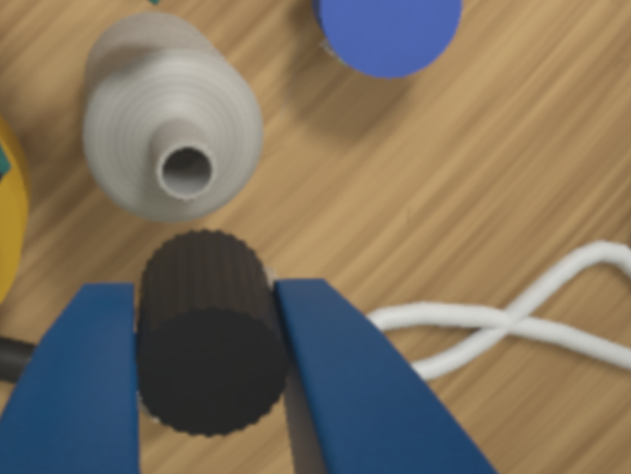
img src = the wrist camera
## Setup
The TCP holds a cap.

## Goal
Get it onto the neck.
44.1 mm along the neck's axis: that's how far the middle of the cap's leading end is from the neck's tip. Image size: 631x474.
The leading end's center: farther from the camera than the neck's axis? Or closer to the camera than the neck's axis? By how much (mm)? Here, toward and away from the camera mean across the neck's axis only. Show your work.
Leading end at (203,286), neck at (187,171)
Gap along the axis ≈ 44.1 mm
Pushed straight on, it lands at (171,184)
Its miss has a component of 7.8 px farther from the camera
Scale that way ≈ 5.57 px/mm
Offset = 7.8 / 5.57 = 1.4 mm
Final answer: farther, 1.4 mm
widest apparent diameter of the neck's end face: 62 px
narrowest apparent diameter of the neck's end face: 58 px
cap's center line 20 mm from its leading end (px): (210,361)
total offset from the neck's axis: 3.5 mm
